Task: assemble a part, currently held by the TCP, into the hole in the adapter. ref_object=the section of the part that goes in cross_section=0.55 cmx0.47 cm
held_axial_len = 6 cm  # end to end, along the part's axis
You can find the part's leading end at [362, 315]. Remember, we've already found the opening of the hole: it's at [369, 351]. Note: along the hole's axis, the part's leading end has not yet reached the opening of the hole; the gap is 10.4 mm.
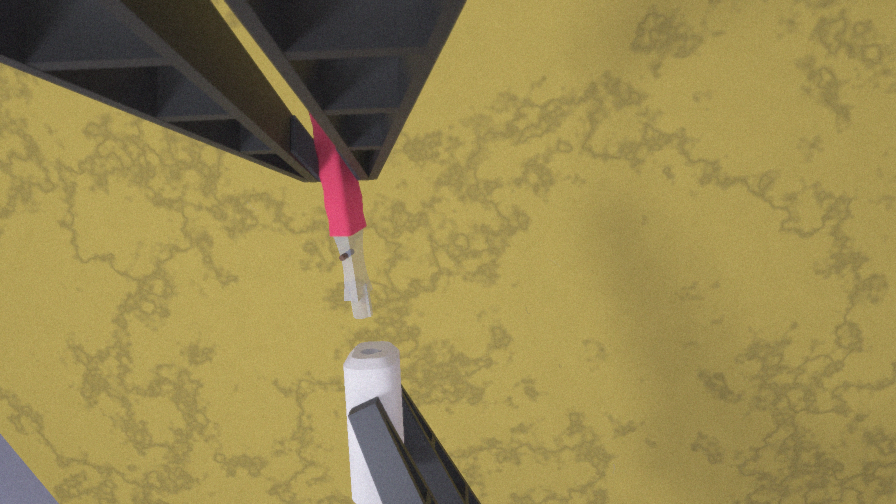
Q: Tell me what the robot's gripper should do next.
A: Tilt the part's rear end 5.1 degrees right and 8.8 degrees to the far side, pivoting on its tip. Roll it 19.7 degrees counterclockwise, as seen from its rear end. Move the part 1.5 mm right. Then push it straight in.
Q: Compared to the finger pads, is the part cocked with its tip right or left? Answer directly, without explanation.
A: right
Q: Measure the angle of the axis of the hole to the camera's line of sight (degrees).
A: 72.7
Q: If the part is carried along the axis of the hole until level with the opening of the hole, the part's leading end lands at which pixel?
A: [364, 351]
